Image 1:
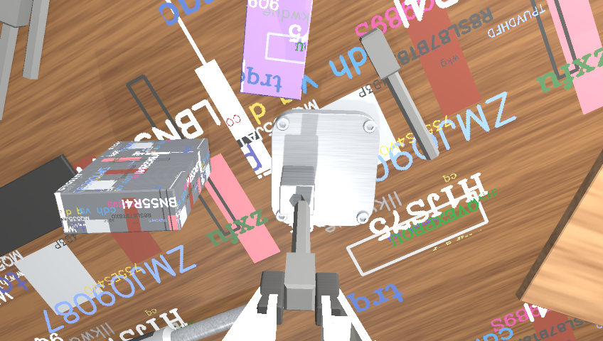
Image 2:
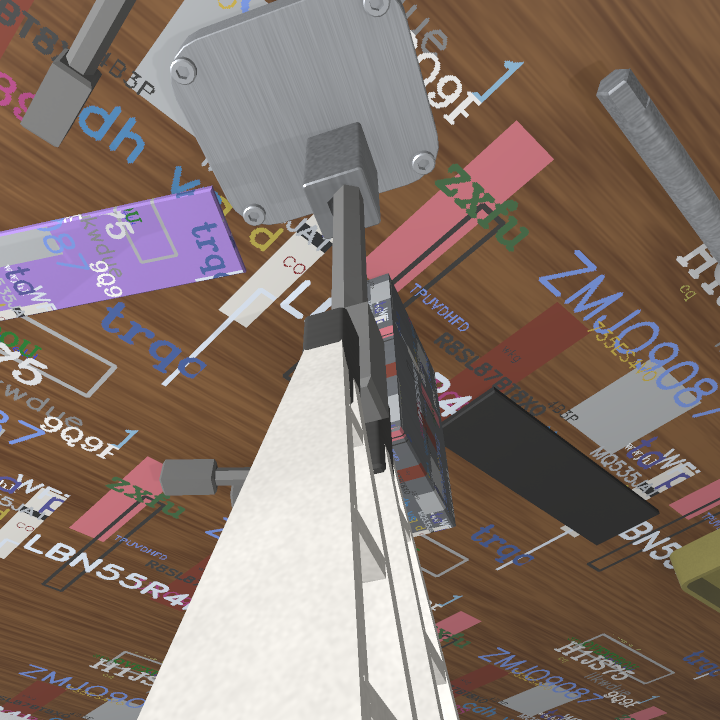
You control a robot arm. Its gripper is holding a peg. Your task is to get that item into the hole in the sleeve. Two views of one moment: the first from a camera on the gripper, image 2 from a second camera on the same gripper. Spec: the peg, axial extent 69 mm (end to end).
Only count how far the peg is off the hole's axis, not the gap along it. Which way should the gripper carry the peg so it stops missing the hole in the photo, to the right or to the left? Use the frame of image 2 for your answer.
It should carry it to the left.

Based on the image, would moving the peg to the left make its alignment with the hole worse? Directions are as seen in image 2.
No

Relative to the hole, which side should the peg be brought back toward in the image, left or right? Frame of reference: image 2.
Left

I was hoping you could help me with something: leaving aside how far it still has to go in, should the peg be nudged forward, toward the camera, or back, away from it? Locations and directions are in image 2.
back
